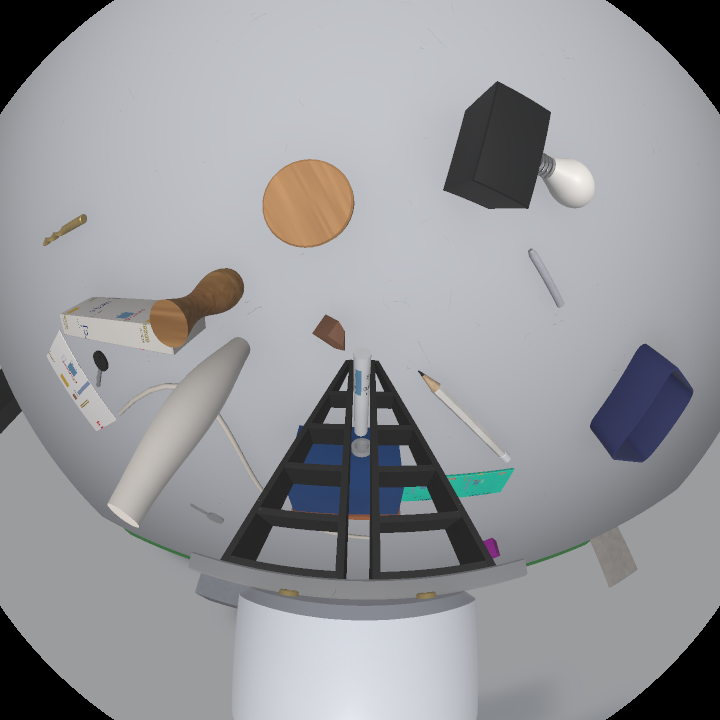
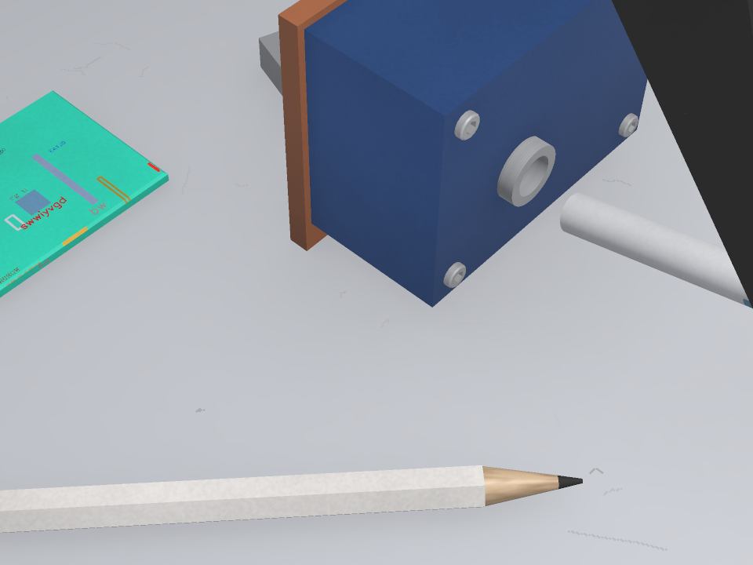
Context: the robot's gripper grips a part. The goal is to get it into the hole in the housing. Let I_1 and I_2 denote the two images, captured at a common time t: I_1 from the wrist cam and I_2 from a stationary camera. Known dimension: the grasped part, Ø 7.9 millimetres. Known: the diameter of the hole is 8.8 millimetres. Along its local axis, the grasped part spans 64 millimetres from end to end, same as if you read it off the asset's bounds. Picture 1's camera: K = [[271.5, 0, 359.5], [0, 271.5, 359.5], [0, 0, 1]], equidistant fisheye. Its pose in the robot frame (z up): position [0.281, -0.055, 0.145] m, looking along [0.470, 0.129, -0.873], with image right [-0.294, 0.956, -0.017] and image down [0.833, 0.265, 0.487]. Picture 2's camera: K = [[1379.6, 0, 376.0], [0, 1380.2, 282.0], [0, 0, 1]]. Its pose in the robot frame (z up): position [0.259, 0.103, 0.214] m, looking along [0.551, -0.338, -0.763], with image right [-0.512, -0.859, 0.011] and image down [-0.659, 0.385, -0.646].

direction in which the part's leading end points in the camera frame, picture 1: [-0.01, 0.73, 0.69]
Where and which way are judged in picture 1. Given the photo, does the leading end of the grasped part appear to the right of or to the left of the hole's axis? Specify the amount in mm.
left, 0.7 mm
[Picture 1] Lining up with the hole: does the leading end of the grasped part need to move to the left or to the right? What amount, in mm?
right, 0.7 mm
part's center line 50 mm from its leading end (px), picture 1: (361, 374)
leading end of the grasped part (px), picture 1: (360, 430)
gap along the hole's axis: 9.3 mm
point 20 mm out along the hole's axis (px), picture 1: (362, 422)
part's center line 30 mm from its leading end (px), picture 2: (709, 266)
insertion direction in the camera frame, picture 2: [-0.74, -0.52, 0.43]
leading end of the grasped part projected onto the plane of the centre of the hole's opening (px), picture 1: (360, 441)
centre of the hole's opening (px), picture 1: (361, 445)
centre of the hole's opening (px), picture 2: (533, 176)
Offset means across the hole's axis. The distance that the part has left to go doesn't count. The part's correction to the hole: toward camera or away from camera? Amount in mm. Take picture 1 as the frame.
Toward camera, 3.8 mm.
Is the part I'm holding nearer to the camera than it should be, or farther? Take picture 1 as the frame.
It's farther than it should be.
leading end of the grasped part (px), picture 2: (573, 212)
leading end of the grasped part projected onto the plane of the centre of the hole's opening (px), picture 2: (534, 188)
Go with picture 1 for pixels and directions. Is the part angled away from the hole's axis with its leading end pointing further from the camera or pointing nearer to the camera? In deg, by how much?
further, 14 deg
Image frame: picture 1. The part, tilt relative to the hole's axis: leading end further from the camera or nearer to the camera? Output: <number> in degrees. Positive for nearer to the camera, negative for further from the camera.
-14
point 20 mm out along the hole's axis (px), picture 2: (619, 229)
